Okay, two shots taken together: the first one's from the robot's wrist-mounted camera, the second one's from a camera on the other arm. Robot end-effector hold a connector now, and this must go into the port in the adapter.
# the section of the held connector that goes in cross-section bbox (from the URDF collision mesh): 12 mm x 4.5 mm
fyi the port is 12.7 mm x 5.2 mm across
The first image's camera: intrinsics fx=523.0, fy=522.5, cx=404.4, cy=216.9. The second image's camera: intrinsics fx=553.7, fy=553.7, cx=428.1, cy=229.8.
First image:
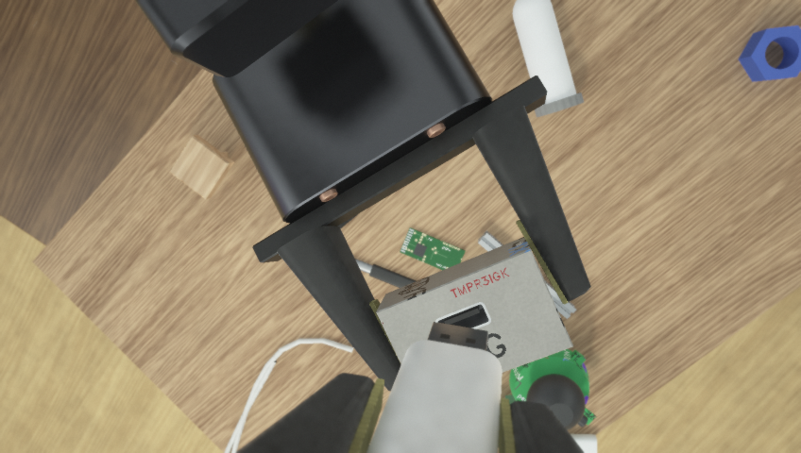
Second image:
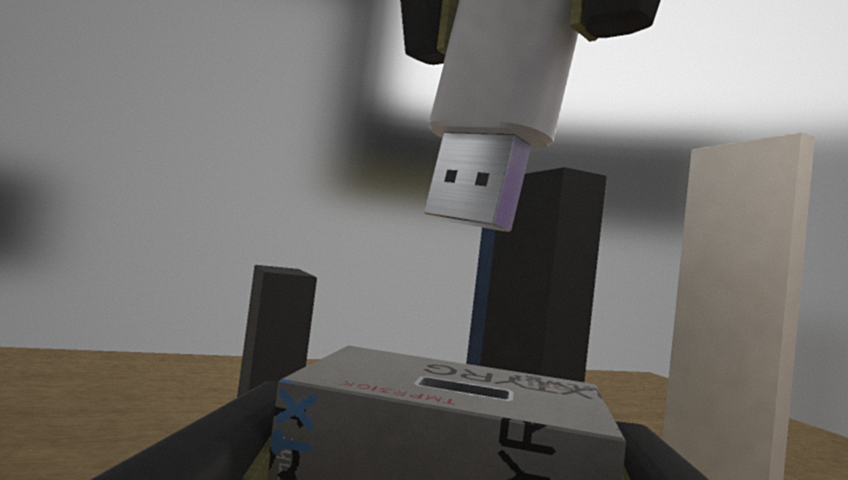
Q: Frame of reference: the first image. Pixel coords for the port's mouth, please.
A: (463, 321)
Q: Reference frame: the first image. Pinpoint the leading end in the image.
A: (459, 335)
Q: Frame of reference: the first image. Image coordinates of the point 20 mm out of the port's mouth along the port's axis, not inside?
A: (461, 353)
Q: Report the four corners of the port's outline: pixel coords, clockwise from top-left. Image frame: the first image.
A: (436, 321), (481, 303), (489, 321), (444, 338)
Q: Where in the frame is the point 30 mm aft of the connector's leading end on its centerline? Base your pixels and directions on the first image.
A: (440, 423)
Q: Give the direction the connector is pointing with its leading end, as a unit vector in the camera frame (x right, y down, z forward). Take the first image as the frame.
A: [0.20, -0.27, 0.94]
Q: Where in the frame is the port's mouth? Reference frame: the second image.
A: (464, 388)
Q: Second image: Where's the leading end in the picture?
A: (465, 222)
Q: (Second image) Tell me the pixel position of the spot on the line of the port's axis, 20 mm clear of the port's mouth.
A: (480, 249)
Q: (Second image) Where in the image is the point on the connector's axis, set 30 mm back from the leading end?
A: (517, 13)
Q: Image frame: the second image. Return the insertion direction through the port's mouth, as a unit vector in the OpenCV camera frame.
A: [-0.12, 0.99, -0.02]
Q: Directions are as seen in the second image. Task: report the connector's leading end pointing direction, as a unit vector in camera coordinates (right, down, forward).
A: [-0.24, 0.97, -0.07]
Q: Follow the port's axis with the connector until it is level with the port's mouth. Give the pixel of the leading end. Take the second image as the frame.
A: (445, 395)
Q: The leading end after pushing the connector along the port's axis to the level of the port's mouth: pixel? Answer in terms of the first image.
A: (461, 300)
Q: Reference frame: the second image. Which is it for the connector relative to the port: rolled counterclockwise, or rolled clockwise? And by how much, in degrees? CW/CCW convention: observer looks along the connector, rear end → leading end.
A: clockwise, 31°
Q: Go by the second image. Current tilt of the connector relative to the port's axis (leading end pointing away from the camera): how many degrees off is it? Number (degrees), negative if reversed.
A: -3
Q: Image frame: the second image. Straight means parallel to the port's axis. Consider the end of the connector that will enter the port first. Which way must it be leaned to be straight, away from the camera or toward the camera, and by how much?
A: Away from the camera, 3°
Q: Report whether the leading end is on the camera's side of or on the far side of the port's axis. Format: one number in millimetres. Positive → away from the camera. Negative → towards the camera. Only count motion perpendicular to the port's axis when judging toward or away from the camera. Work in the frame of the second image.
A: -5.0
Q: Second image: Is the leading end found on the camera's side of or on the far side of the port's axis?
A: camera's side
